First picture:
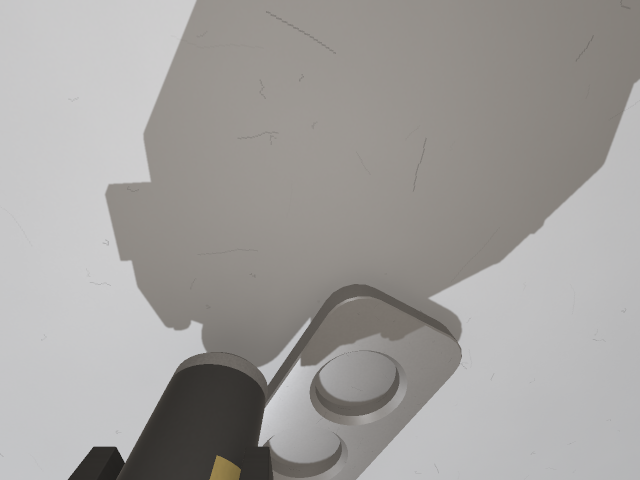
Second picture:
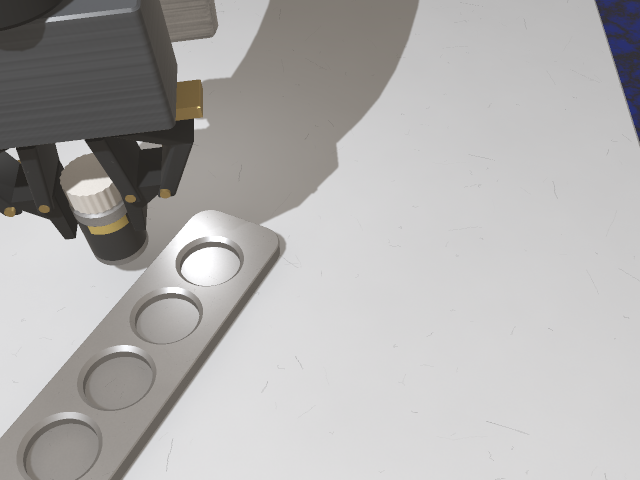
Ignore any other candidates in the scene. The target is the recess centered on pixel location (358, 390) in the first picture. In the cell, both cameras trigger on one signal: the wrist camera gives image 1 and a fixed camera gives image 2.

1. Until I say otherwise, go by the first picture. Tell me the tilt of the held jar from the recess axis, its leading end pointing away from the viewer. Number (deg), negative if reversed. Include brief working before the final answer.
Leading end at (223, 380)
20 mm back along its center line: (197, 453)
If it were straight, that would be at (202, 447)
The difference has a component of 5.7 px away from the viewer
At about 2.88 px/mm, that's 5.7 / 2.88 = 2.0 mm
Its back end leans asin(2.0 / 20) = 6° that way, so its leading end points toward the viewer
Answer: -6
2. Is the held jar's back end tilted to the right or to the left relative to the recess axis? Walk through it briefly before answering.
Leading end at (223, 380)
20 mm back along its center line: (197, 453)
If it were straight, that would be at (202, 447)
The difference has a component of 5.9 px to the left
At about 4.3 px/mm, that's 5.9 / 4.3 = 1.4 mm
Its back end leans asin(1.4 / 20) = 4° that way, so its leading end points to the right
Answer: Left
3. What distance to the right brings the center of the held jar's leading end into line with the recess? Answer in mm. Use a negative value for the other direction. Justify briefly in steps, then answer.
Leading end at (223, 380), recess at (358, 390)
Gap along the axis ≈ 3.3 mm
Pushed straight in, it lands at (225, 371)
Its miss has a component of 133.2 px to the left
Scale that way ≈ 3.06 px/mm
Offset = 133.2 / 3.06 = 43.5 mm
Answer: 43.5
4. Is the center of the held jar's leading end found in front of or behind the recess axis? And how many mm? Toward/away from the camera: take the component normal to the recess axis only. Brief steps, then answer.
The first picture: leading end at (223, 380), recess at (358, 390)
The second picture: leading end at (121, 245), recess at (209, 260)
Let g be the gap along the axis, d the offset away from the first picture's camera, and s the offset to the right in the first picture
s ≈ -43.5 mm
In the first picture it looks -10.9 mm out along the axis: 0.76 g + 0.63 d + 0.17 s = -10.9
In the second picture it looks 14.5 mm out along the axis: 0.68 g - 0.72 d - 0.13 s = 14.5
Solving: g = 3.1 mm, d = -9.3 mm
Answer: 9.3 mm in front
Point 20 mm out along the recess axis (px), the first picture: (373, 451)
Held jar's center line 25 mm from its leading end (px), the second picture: (107, 212)
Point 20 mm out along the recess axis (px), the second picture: (204, 231)
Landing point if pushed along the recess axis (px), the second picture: (123, 249)
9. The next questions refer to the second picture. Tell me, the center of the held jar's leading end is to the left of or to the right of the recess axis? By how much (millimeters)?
39.8 mm left
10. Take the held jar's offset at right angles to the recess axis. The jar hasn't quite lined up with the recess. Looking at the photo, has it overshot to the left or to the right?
It has overshot to the left.
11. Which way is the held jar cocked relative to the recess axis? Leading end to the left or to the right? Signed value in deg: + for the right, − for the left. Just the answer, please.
5
